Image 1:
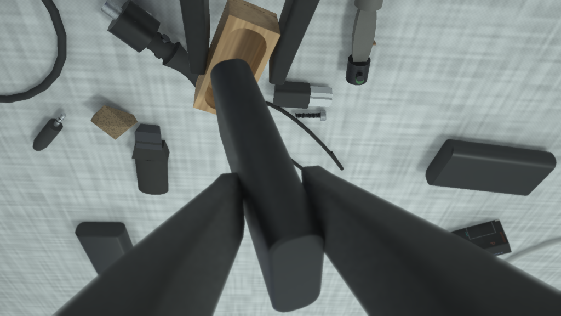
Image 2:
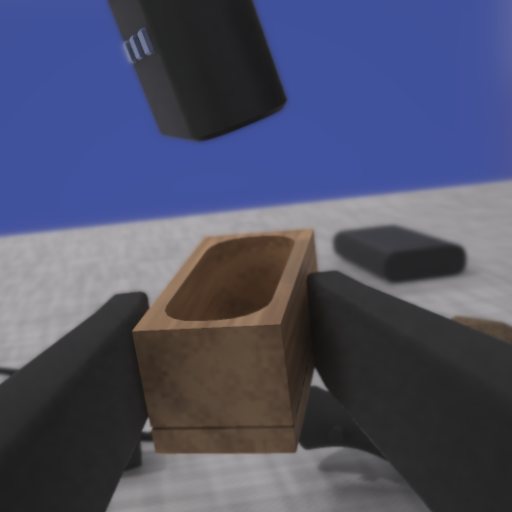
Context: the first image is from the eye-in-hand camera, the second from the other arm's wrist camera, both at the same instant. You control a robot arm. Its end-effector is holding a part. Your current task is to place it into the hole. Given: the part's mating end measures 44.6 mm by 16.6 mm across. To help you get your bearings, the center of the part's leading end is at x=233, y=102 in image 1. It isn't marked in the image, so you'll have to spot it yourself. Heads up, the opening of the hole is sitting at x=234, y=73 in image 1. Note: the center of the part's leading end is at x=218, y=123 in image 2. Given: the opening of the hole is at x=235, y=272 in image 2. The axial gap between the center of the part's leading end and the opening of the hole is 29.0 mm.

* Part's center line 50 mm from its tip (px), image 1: x=265, y=187
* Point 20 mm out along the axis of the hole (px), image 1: x=234, y=95
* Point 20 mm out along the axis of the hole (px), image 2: x=221, y=170
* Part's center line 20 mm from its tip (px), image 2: x=176, y=12
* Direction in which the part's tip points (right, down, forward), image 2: [0.36, 0.89, 0.28]
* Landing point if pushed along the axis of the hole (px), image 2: x=240, y=275
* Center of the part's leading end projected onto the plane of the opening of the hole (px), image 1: x=233, y=68

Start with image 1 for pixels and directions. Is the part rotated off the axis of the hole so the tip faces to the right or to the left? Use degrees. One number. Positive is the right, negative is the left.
-12.4

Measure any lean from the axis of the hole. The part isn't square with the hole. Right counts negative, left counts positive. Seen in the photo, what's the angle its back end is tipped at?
-12.4°

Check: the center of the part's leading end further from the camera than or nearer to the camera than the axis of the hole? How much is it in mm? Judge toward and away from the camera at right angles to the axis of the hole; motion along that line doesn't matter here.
Nearer, 2.5 mm

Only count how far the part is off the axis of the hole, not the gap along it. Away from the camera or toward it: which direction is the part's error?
Toward the camera.

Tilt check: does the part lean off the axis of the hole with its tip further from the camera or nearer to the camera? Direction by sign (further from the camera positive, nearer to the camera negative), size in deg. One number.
-3.8

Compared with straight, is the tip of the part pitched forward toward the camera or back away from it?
The tip is pitched forward toward the camera.

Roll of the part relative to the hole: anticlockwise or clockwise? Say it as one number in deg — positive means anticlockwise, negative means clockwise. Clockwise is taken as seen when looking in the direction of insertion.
26.7

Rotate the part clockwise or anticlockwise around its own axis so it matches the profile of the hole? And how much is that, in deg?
Clockwise, 26.7°

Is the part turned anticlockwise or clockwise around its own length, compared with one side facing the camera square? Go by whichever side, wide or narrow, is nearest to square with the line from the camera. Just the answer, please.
Clockwise

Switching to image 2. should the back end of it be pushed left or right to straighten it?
right
